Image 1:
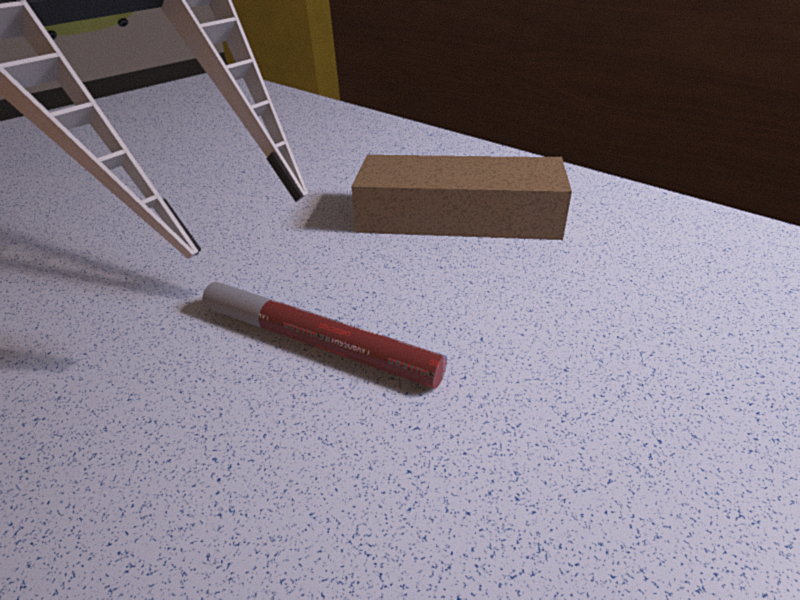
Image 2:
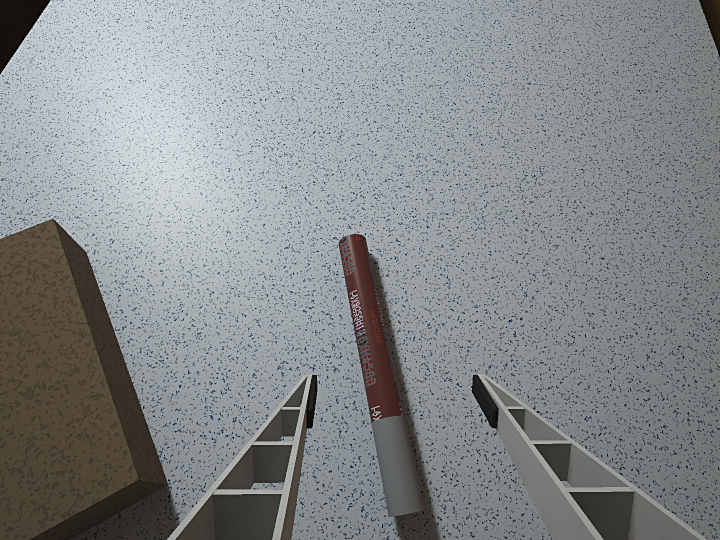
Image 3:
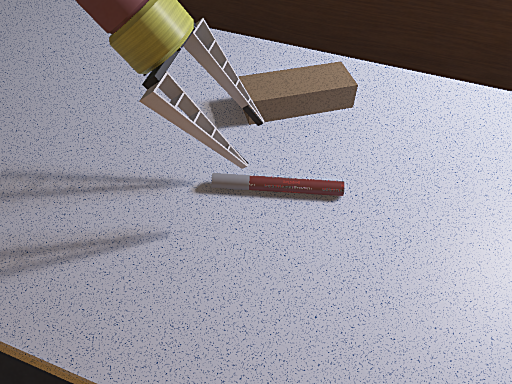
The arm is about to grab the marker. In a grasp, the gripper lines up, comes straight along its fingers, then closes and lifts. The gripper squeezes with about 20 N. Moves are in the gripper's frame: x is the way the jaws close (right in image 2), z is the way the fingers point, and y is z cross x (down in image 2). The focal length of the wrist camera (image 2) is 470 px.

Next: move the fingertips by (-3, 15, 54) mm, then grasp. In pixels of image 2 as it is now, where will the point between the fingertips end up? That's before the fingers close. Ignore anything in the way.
(377, 361)

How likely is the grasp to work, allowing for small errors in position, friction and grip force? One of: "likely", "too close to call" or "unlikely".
too close to call

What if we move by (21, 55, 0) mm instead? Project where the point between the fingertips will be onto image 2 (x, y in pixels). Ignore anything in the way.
(442, 511)

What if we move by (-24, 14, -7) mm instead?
(330, 429)

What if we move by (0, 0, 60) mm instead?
(383, 329)

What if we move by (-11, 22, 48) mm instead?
(360, 381)

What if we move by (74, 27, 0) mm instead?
(581, 447)

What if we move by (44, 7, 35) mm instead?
(482, 361)

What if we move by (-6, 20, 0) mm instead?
(379, 430)

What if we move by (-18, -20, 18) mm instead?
(348, 317)
